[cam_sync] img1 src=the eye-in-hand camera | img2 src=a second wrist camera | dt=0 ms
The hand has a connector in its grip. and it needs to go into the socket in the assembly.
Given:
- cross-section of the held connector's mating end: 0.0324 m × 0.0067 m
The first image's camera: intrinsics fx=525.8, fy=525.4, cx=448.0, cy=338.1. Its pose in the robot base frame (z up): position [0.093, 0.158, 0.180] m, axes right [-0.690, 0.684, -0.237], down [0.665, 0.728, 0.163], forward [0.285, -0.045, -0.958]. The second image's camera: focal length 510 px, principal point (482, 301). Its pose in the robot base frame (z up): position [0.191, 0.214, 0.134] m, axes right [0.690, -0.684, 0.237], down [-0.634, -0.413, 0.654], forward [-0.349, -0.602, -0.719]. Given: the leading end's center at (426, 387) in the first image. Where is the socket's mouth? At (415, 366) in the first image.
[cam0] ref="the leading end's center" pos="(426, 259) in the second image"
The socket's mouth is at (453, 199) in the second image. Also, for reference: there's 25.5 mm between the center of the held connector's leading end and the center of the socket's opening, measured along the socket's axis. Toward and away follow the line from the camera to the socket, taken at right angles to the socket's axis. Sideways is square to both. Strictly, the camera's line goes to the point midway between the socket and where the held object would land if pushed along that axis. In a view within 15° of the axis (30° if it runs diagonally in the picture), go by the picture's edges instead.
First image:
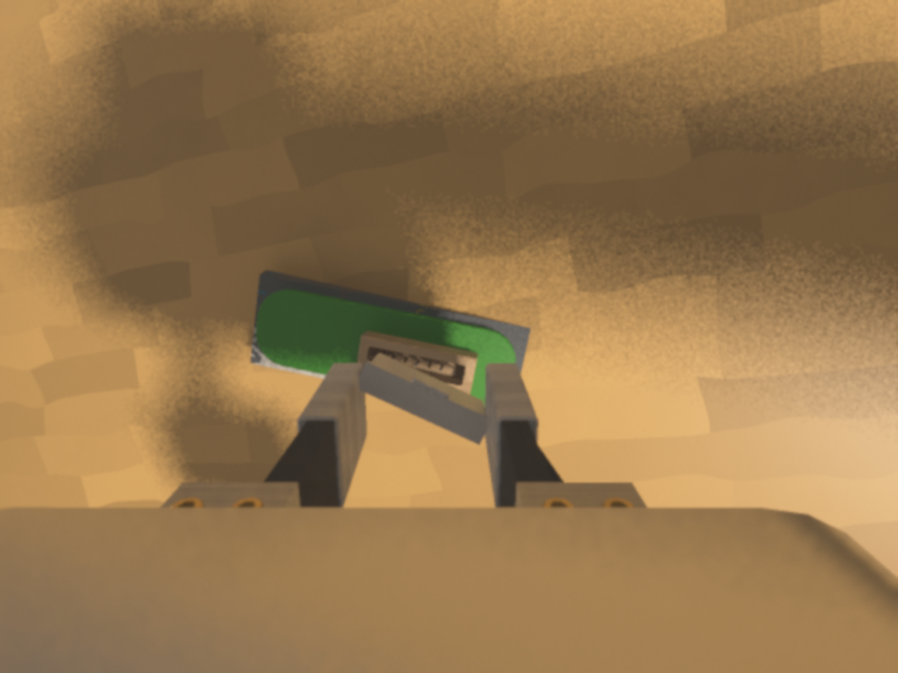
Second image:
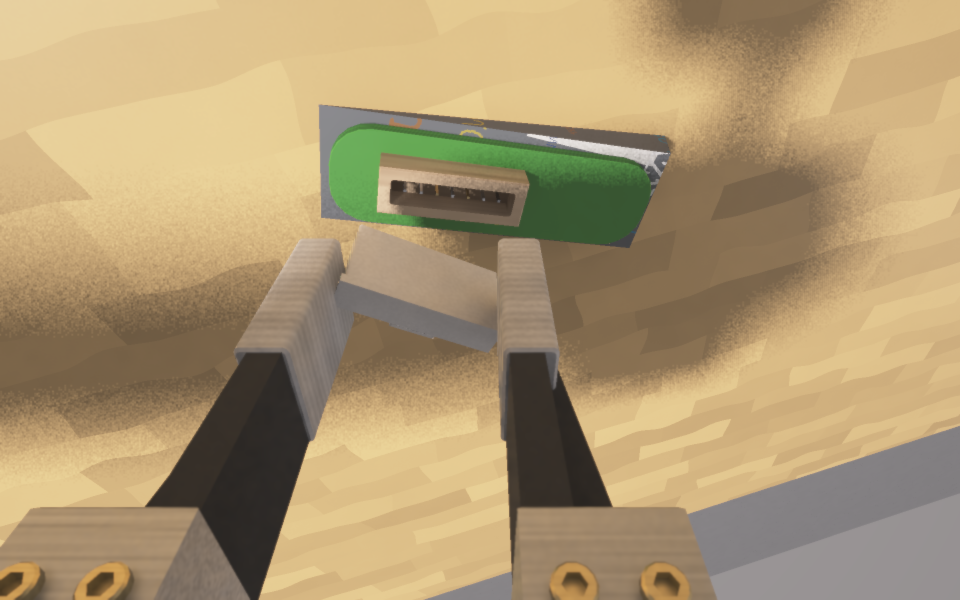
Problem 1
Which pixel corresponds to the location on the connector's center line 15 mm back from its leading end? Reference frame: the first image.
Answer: (424, 400)
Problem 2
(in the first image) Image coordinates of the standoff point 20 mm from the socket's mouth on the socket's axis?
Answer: (403, 382)
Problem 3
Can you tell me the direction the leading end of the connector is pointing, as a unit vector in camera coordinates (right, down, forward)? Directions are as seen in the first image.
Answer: [0.00, -0.13, 0.99]
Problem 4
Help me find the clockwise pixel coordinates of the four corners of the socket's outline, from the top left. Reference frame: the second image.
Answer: (390, 179), (516, 193), (510, 217), (389, 204)
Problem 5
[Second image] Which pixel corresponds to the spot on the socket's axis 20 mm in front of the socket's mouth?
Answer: (458, 241)
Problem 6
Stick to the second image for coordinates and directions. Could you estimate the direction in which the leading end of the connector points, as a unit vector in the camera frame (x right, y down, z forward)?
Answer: [0.00, -0.70, 0.71]
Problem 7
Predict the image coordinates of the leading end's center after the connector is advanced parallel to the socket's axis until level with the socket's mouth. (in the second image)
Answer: (424, 202)
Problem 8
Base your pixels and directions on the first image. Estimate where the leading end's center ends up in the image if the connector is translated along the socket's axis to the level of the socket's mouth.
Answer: (437, 365)
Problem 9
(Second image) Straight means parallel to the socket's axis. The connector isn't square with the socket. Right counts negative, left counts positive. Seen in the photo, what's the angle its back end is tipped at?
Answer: 6°
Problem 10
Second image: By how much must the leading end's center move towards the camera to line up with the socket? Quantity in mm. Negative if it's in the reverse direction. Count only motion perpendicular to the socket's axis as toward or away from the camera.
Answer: 0.4
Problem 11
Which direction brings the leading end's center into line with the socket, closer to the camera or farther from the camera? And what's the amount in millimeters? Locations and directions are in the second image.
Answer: Closer, 0.4 mm
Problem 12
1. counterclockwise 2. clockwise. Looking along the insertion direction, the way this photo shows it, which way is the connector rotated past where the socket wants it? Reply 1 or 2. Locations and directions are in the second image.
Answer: 2
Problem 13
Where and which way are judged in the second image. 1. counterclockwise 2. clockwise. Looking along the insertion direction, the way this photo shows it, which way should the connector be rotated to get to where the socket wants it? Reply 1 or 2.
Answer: 1
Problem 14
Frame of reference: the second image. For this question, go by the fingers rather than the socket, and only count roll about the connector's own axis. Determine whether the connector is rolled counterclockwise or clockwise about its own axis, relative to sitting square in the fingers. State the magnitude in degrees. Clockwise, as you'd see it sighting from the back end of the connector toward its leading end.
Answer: Clockwise, 25°
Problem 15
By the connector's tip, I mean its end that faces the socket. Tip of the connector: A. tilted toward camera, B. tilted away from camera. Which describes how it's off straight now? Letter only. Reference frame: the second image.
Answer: A
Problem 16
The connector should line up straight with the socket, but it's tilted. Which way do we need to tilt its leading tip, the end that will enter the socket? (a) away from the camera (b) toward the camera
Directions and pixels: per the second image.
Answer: a
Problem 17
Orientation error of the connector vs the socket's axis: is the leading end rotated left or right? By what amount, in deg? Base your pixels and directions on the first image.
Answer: Left, 3°
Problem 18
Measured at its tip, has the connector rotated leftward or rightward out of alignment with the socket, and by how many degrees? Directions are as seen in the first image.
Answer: Leftward, 3°
